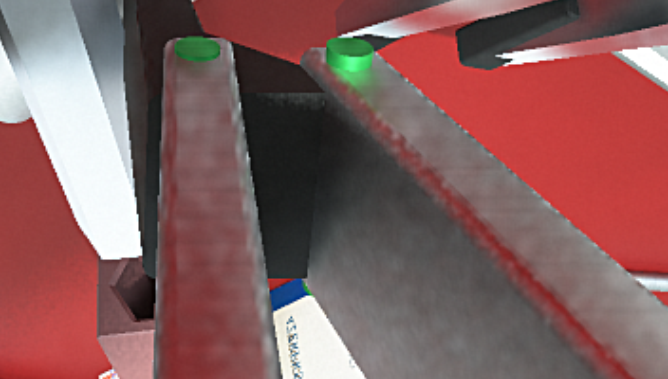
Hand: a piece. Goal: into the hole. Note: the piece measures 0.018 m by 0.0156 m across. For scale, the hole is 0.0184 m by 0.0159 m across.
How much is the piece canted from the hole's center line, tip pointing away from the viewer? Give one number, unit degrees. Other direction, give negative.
6
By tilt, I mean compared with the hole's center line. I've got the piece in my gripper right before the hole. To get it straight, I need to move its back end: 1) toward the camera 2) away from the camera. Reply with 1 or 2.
2
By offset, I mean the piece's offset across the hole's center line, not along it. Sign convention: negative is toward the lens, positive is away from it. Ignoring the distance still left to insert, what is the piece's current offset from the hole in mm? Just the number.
-2.9
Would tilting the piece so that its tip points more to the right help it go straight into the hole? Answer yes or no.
yes
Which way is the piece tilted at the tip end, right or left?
Left
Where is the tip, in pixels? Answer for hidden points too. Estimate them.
[125, 217]
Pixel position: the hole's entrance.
[156, 278]
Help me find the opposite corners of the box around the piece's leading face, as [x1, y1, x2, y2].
[80, 178, 170, 259]
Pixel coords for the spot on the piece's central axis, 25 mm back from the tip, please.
[100, 146]
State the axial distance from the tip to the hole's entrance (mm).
28.1 mm
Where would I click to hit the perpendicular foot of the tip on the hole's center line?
[124, 204]
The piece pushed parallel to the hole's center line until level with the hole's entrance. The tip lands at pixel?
[157, 291]
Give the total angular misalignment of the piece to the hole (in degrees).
6°
